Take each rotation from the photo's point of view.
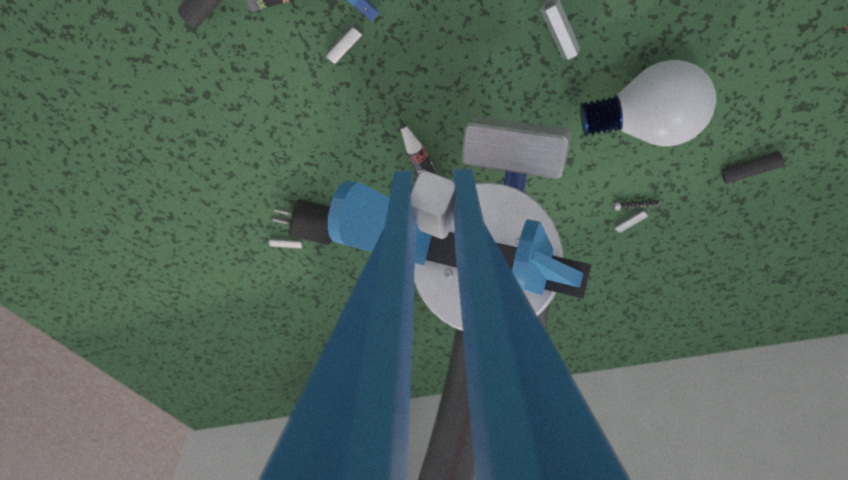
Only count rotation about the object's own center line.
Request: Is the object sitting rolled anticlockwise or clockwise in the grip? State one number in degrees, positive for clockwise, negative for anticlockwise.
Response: +24

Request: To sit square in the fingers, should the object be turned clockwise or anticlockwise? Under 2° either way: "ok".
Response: anticlockwise
